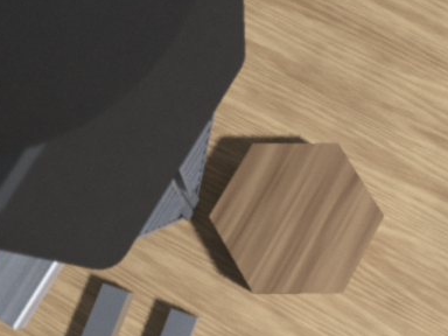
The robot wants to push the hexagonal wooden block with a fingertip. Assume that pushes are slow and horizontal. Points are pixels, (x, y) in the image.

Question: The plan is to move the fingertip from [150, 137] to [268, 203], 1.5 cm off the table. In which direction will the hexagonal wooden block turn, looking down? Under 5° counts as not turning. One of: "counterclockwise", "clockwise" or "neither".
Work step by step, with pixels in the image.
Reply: In the image, it goes mostly right.
The center of mass is at [294, 220].
The push's line passes through the center of mass.
Pushing right, through the center of mass, slides it with almost no turn.
Answer: neither
